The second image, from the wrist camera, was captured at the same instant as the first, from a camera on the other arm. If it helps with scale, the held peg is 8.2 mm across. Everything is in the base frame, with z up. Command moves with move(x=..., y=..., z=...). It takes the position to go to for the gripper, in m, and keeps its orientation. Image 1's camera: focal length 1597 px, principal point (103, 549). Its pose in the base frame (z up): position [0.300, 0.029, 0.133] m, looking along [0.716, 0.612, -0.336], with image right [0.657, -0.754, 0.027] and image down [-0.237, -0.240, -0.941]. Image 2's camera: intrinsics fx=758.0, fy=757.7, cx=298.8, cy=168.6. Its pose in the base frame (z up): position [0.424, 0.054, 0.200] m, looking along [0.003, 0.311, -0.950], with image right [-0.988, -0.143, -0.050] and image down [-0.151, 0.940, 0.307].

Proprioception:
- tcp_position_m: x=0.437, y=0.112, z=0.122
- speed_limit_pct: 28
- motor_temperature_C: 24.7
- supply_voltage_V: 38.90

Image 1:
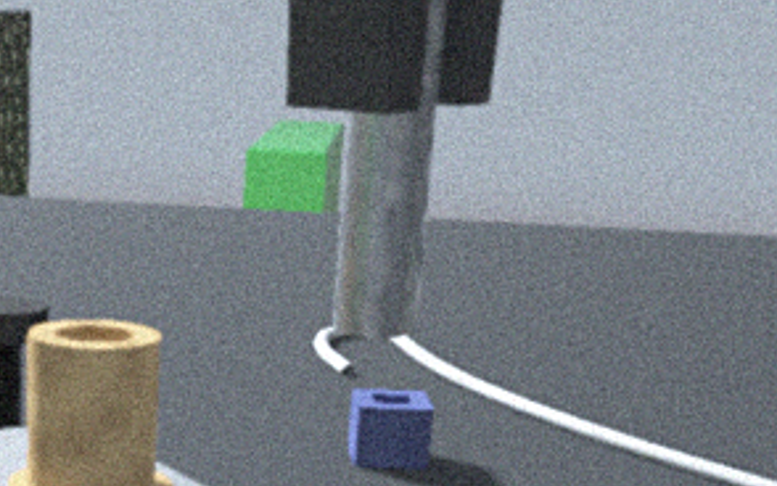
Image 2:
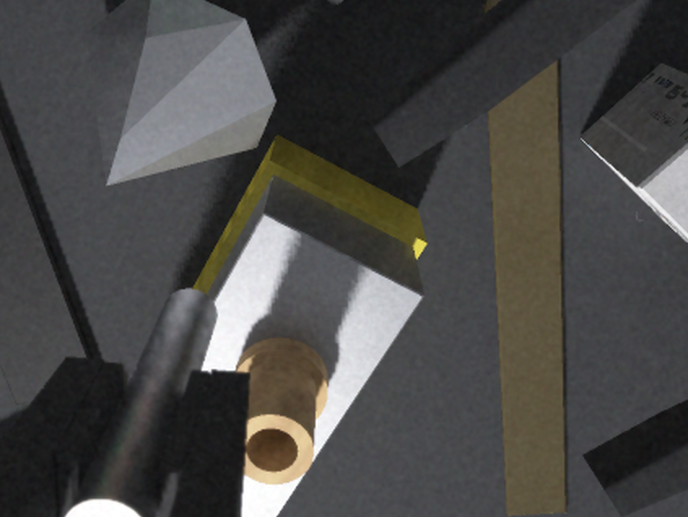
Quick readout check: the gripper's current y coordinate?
0.112
